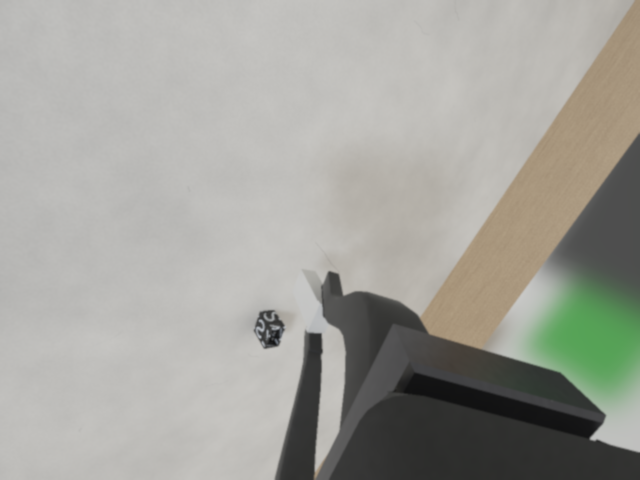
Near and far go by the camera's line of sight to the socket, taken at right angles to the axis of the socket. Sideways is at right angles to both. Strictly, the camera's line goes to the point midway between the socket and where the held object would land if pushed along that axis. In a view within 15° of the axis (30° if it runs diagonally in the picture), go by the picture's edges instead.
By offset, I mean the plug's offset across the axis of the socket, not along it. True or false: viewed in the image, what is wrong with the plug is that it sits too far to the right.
True
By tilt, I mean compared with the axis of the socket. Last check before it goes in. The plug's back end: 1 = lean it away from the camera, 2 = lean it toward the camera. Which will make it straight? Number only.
1
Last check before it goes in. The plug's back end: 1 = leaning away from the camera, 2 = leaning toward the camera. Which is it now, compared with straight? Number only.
2
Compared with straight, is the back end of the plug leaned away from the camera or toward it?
Toward the camera
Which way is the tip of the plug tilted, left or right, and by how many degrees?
Right, 11 degrees
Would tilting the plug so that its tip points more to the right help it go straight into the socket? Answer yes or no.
no
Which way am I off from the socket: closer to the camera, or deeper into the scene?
Closer to the camera.
